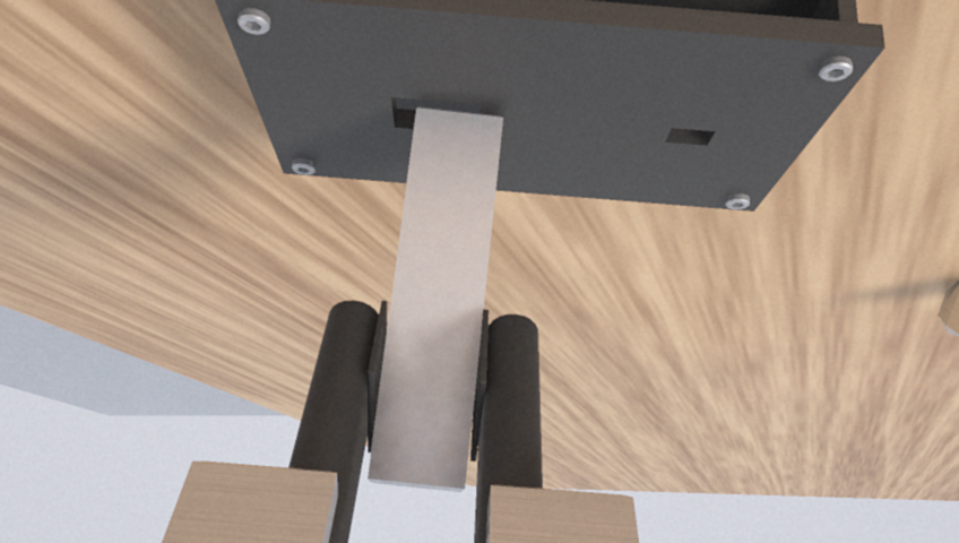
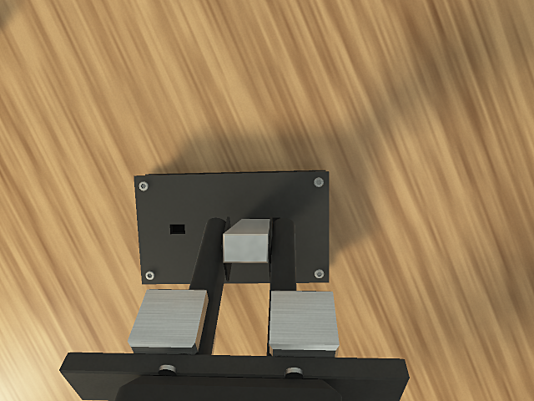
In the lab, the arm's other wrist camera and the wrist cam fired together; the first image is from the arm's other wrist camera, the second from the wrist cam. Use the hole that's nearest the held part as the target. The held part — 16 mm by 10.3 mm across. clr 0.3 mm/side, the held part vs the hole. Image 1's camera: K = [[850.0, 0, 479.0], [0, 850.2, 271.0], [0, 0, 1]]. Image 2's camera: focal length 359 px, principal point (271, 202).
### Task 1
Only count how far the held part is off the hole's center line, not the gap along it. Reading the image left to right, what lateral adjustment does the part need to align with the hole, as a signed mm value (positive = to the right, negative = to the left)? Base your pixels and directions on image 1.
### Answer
-5 mm
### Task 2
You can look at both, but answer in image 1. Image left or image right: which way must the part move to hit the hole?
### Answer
Image left
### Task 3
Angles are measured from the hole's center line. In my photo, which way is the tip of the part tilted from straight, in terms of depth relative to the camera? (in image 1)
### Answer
Toward the camera
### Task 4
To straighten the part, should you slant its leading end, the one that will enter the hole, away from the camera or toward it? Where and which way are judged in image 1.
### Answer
away
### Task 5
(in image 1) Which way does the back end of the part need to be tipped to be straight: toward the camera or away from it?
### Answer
The back end needs to be tipped toward the camera.
